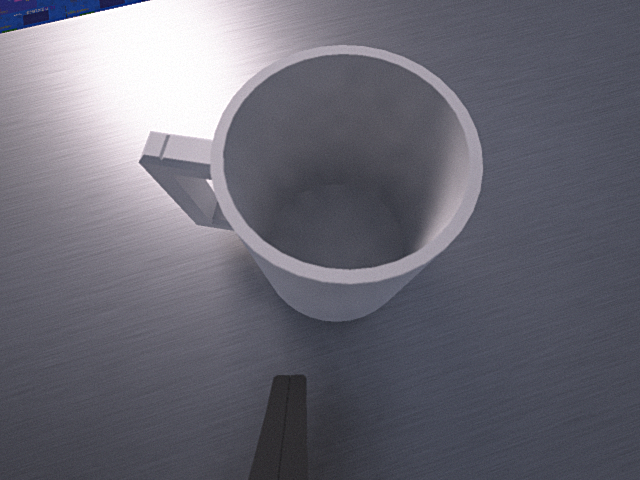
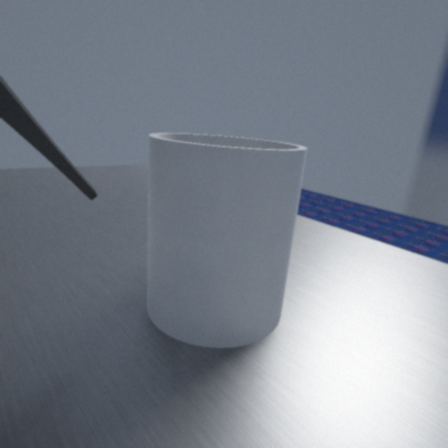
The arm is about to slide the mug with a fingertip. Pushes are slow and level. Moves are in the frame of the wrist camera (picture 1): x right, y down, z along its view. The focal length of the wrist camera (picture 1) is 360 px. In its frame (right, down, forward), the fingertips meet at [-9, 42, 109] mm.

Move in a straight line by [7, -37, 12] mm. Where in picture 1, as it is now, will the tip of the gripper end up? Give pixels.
[313, 255]

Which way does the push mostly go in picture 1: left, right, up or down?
up

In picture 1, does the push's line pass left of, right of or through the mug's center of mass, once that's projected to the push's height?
Through it

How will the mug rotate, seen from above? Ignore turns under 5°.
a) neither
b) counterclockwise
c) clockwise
a

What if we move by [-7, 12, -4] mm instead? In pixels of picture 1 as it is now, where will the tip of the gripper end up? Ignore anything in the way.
[265, 424]

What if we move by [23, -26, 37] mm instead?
[354, 279]
